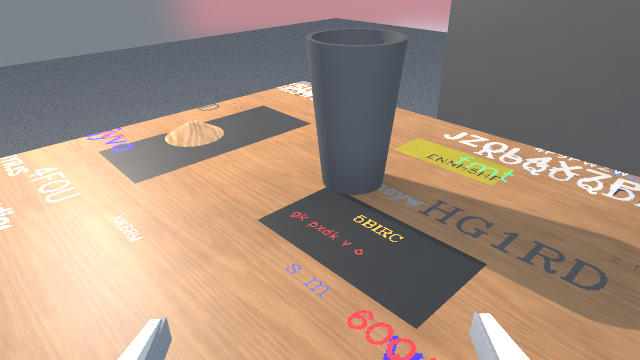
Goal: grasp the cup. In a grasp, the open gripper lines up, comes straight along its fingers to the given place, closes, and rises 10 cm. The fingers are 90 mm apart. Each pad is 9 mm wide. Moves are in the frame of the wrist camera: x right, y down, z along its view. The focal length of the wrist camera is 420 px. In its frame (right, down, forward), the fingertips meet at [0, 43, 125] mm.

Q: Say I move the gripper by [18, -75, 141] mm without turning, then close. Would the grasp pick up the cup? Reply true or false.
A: false

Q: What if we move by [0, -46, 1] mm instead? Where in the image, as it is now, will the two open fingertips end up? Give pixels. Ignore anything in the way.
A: [170, 174] and [470, 170]

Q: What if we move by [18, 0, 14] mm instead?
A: [238, 312] and [509, 308]
